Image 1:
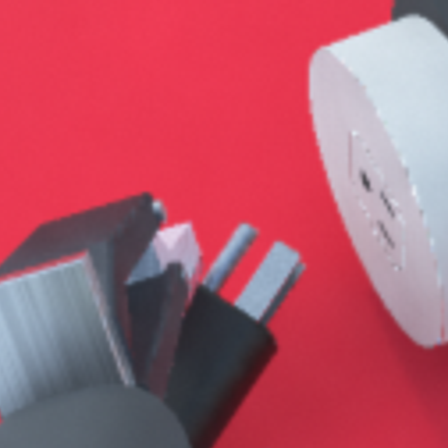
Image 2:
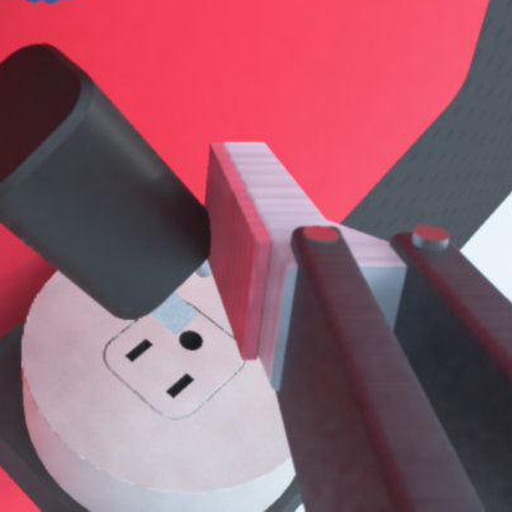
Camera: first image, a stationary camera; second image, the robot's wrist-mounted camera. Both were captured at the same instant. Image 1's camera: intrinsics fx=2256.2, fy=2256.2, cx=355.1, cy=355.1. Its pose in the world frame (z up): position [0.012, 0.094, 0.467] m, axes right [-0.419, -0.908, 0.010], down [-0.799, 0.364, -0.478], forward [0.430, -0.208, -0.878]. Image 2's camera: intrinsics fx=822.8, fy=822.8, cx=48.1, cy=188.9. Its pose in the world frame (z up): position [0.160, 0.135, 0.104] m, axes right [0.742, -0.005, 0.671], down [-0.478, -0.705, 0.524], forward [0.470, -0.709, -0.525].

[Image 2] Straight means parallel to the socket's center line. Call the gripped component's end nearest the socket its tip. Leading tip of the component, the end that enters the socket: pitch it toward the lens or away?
Toward the lens

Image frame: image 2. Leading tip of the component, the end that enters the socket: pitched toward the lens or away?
Away

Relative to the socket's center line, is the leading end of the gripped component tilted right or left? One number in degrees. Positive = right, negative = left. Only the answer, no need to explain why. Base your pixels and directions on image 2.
32

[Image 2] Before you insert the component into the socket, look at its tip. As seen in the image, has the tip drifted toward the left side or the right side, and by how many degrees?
The right side, 32 degrees

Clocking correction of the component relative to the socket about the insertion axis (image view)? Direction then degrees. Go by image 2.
CCW 13 deg

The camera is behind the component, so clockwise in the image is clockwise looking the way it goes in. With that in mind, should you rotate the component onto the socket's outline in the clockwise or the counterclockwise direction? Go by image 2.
Rotate it in the counterclockwise direction.
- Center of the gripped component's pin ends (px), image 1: (273, 241)
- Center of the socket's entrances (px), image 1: (376, 201)
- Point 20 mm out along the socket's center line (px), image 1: (294, 233)
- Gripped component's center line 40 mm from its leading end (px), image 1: (171, 392)
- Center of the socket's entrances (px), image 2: (174, 354)
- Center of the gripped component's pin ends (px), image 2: (186, 288)
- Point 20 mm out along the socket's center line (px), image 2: (183, 302)
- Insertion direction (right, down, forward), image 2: [0.00, 0.70, 0.71]
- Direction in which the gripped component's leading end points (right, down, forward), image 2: [0.57, 0.52, 0.64]
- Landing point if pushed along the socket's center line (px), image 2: (174, 355)
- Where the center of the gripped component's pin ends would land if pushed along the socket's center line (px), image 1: (376, 201)
